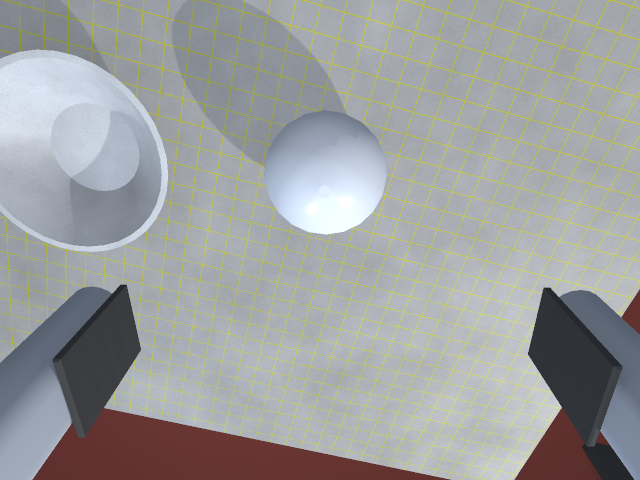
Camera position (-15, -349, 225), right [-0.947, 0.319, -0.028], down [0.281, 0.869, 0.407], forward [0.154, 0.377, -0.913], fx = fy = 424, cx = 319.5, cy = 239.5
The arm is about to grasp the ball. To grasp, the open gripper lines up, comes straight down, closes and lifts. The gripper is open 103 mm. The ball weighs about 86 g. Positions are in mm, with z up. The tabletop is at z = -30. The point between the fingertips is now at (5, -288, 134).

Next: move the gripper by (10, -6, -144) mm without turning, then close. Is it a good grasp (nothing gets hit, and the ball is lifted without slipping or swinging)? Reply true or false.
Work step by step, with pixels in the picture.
Open fingertips: (222, 169) and (403, 169)
Their height above the table: 19 mm
Way in: clear.
The fingers overlap it by 46 mm from their tips.
Width at the pads: 65 mm
Once gripped, the pads press on it head-on.
Weight: about 86 g
Center of mass: (325, 173), 1 mm horizontally from the middle of where it's gripped
The pads can hold that.
Answer: true
